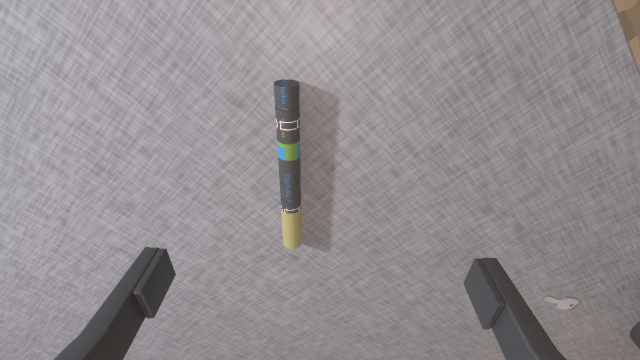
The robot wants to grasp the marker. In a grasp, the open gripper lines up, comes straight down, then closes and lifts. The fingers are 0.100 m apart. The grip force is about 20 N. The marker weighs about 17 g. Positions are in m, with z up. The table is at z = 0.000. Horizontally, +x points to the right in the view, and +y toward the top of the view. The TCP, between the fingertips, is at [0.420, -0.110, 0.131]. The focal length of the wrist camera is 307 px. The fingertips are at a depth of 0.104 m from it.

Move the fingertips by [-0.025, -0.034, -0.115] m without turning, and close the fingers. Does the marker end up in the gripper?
No

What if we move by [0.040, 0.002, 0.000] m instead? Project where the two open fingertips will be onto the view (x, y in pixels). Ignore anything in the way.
[288, 259] and [590, 268]

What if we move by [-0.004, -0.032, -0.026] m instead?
[204, 263] and [419, 270]

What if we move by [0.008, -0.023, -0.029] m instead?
[230, 246] and [447, 252]

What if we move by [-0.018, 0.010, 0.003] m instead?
[100, 247] and [421, 256]
